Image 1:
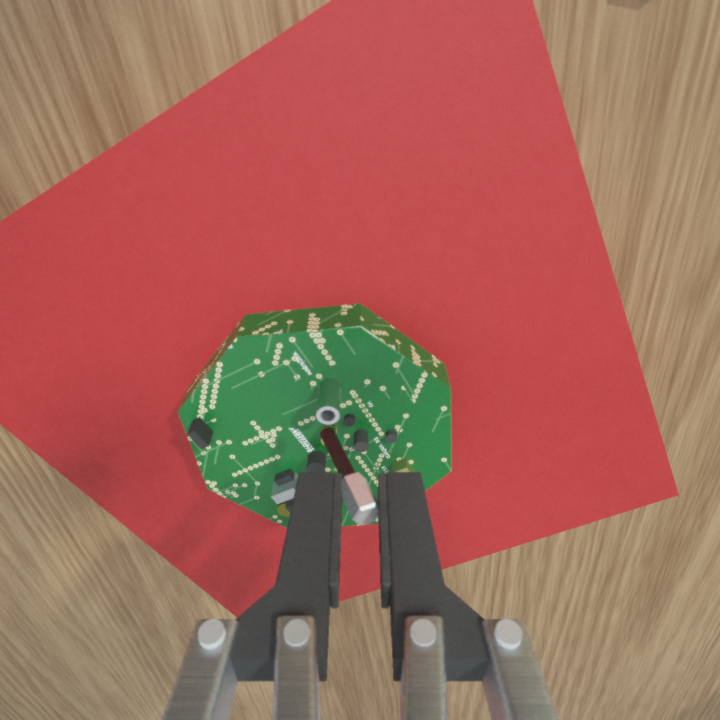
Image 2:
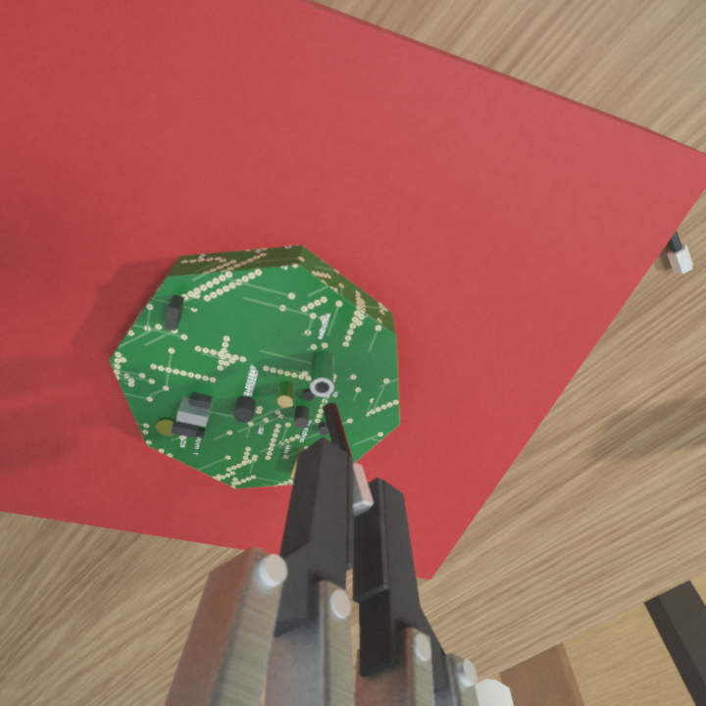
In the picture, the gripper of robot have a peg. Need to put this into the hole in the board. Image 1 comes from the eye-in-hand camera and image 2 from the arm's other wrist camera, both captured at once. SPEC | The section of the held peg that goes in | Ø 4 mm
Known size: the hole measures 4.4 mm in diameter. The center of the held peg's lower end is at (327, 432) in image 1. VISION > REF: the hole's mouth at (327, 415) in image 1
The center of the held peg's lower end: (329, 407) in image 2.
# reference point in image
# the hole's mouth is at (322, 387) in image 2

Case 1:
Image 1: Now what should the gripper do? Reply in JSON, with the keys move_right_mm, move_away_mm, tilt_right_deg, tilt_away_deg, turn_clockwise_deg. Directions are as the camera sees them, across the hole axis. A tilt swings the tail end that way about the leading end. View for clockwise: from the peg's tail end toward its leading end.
{"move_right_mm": -0.1, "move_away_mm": 2.9, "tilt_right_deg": -22, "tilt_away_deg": 1, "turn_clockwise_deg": 0}
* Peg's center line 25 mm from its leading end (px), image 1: (360, 501)
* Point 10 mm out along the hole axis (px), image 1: (326, 439)
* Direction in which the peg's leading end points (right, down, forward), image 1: [-0.37, -0.54, 0.76]
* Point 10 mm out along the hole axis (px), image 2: (321, 410)
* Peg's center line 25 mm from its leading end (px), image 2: (354, 491)
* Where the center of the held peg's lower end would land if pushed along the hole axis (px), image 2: (329, 382)
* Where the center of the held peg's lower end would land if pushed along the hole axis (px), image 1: (328, 408)
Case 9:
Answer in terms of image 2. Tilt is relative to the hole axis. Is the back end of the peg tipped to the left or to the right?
right
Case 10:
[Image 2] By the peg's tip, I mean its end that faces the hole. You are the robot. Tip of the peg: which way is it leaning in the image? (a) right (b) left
b
